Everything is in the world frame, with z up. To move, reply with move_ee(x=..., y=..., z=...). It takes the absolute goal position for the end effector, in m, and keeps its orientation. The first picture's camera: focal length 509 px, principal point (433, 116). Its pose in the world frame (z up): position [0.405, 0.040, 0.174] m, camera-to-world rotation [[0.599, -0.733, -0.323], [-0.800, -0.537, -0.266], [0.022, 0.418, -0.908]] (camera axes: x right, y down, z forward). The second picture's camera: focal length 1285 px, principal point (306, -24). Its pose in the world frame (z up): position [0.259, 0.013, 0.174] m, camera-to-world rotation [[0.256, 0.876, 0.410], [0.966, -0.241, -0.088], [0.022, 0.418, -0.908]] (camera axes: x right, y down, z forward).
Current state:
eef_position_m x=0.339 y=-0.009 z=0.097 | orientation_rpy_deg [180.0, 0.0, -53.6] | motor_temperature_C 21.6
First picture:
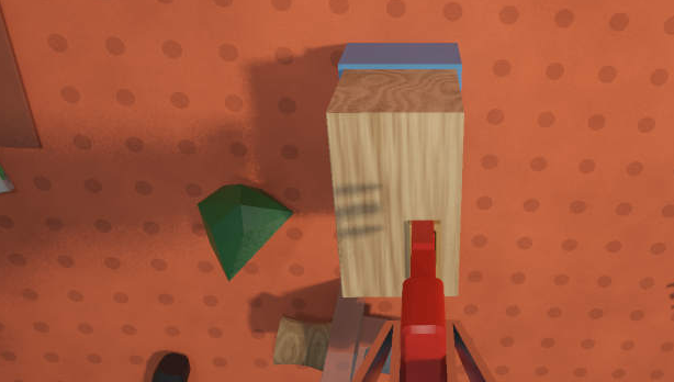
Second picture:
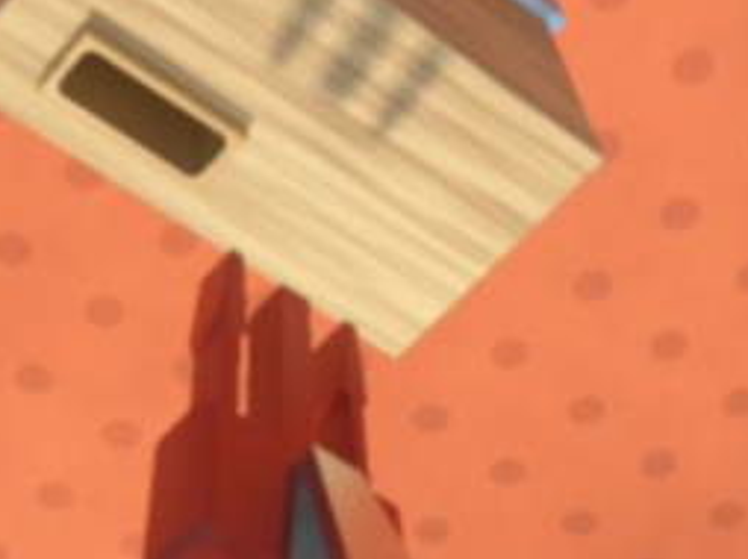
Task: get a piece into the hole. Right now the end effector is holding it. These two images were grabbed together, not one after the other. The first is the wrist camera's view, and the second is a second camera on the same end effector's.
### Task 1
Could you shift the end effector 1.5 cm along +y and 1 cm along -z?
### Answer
move_ee(x=0.339, y=0.006, z=0.087)
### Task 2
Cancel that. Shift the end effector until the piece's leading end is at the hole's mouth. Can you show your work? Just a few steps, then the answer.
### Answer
Now at x=0.339 y=-0.009 z=0.097
Move by x=-0.014 y=-0.011 z=-0.018
x: 0.339 - 0.014 = 0.325
y: -0.009 - 0.011 = -0.020
z: 0.097 - 0.018 = 0.079
So: move_ee(x=0.325, y=-0.020, z=0.079)
